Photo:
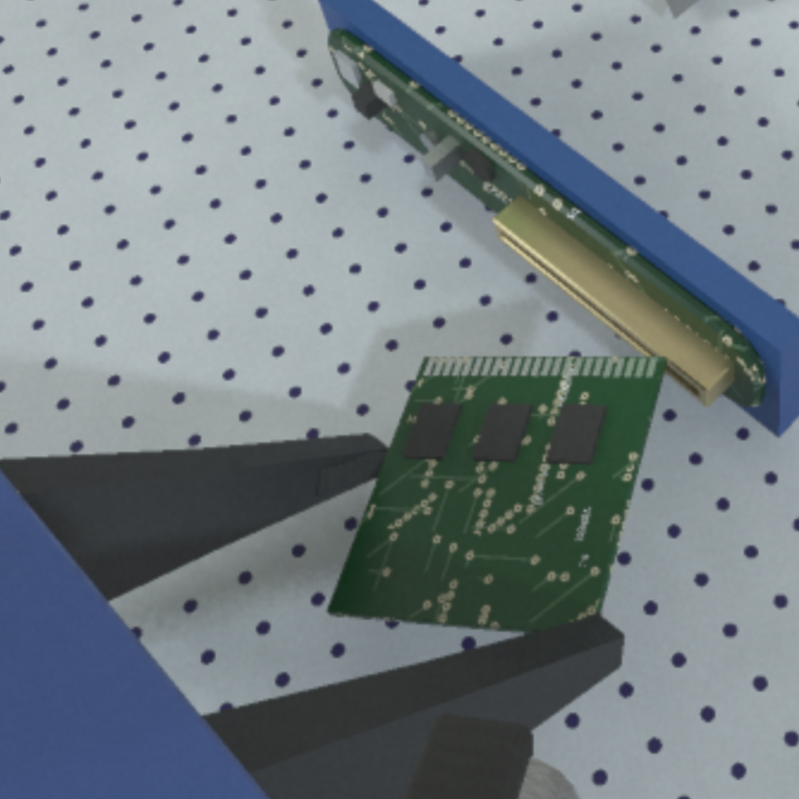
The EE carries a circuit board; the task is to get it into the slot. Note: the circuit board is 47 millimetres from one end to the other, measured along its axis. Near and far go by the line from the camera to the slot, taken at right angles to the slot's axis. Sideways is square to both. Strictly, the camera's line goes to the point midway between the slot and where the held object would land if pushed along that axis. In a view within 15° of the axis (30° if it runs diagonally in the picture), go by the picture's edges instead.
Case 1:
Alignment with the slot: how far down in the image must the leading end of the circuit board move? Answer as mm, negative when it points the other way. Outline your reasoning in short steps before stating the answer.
Leading end at (541, 358), slot at (595, 310)
Gap along the axis ≈ 13.3 mm
Pushed straight in, it lands at (595, 307)
Its miss has a component of 3.0 px up in the image
Scale that way ≈ 5.67 px/mm
Offset = 3.0 / 5.67 = 0.5 mm
Answer: +0.5
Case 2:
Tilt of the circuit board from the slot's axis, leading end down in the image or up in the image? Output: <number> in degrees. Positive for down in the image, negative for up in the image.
-25
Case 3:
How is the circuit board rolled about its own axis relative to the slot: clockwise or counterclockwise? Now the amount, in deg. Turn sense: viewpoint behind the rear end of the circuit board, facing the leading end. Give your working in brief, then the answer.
Across its leading end, its midline runs from (428, 358) to (663, 358)
Matched to the slot, that would run from (413, 333) to (673, 383)
So it's rolled about 20° counterclockwise
Answer: Counterclockwise, 20°
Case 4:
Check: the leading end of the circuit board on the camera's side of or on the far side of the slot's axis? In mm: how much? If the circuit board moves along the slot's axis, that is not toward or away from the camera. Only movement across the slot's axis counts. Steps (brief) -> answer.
Leading end at (541, 358), slot at (595, 310)
Gap along the axis ≈ 13.3 mm
Pushed straight in, it lands at (595, 307)
Its miss has a component of 2.2 px towards the camera
Scale that way ≈ 1.73 px/mm
Offset = 2.2 / 1.73 = 1.3 mm
Answer: Camera's side, 1.3 mm
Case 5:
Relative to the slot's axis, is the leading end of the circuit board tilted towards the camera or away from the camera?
Away
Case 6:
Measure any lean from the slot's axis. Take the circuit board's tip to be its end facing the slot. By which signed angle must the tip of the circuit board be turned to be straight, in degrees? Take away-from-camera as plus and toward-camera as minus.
-16°
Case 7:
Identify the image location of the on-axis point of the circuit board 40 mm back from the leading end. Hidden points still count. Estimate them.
(469, 579)
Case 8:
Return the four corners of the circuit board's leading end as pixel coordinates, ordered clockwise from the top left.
(426, 356), (661, 355), (665, 360), (430, 361)
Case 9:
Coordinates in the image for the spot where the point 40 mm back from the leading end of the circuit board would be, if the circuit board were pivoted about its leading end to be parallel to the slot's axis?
(364, 526)
